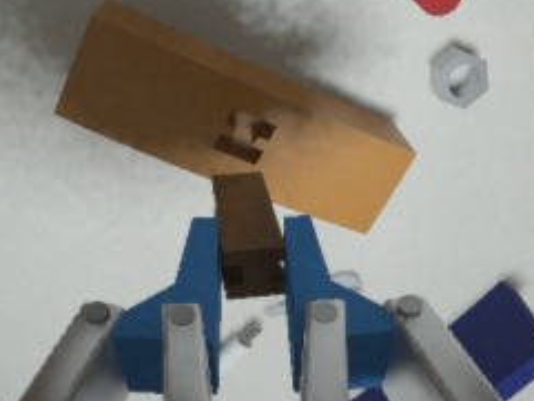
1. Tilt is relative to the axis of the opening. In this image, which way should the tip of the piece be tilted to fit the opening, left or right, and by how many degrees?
Right, 4 degrees
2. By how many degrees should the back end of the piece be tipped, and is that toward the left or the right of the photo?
4°, toward the left.
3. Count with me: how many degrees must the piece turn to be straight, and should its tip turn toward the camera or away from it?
2 degrees, toward the camera.
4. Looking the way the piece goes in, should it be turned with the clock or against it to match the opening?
With it
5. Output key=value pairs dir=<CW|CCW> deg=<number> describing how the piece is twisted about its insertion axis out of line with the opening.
dir=CCW deg=27
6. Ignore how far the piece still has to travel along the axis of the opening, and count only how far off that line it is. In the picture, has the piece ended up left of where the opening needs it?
Yes
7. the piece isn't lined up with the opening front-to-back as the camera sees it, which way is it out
back, away from the camera
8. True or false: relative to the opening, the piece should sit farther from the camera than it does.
False
